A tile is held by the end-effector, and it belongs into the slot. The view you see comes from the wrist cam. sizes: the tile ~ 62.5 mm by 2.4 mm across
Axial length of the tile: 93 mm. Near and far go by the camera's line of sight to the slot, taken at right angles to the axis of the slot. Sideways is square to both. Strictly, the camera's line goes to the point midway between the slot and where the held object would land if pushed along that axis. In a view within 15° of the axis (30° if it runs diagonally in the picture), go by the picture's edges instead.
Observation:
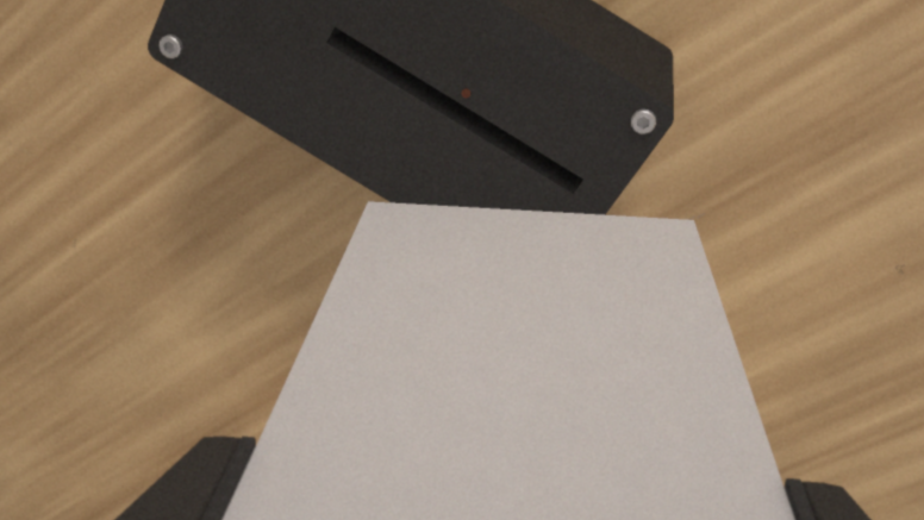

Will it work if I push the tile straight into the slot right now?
No. Tilt the tile's back end 5.4 degrees left and 3.5 degrees farther from the camera, pivoting on its leading end. Turn it 28.3 degrees clockwise, as seen from its back end. Move the tile 22.8 mm left and 1.1 mm closer to the camera. Then guide it straight in.
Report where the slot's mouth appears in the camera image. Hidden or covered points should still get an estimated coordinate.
(455,111)
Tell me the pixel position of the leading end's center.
(528,216)
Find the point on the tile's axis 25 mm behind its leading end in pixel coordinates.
(525,275)
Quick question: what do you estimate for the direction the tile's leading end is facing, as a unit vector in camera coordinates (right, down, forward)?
[0.09, -0.40, 0.91]
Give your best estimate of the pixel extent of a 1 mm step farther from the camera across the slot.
4.2
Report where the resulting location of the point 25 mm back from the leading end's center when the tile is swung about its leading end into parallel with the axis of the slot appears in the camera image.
(508,277)
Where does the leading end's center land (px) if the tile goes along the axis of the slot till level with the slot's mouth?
(546,159)
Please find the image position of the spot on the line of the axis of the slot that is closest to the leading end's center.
(423,161)
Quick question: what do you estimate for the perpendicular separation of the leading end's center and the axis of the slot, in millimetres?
22.9
